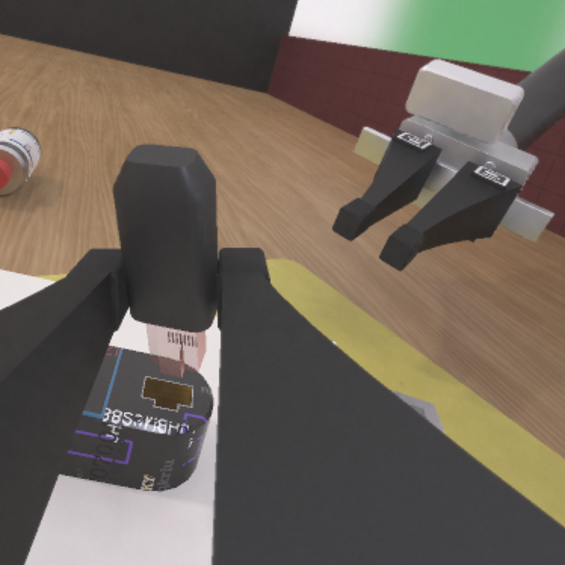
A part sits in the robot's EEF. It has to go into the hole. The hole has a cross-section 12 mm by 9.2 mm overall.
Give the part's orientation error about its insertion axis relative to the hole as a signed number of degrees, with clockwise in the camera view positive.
14°

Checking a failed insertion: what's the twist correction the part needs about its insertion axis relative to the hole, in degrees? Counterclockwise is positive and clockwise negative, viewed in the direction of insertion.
14°

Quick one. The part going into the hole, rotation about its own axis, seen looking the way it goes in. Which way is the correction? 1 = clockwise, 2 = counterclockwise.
2

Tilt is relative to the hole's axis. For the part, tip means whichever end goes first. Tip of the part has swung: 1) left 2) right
2

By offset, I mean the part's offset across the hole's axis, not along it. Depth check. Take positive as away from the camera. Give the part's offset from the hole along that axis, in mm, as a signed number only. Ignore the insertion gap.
-2.7

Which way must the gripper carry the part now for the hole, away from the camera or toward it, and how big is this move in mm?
Away from the camera, 2.7 mm.

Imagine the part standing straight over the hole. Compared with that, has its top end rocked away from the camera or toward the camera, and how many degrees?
Toward the camera, 15 degrees.
